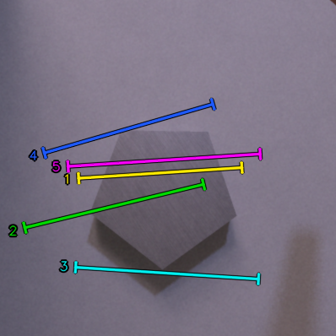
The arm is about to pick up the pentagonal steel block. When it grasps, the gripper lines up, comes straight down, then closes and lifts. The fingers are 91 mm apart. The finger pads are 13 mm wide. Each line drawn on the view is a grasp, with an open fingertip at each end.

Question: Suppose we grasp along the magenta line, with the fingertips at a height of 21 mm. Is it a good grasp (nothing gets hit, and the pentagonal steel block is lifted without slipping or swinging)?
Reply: No
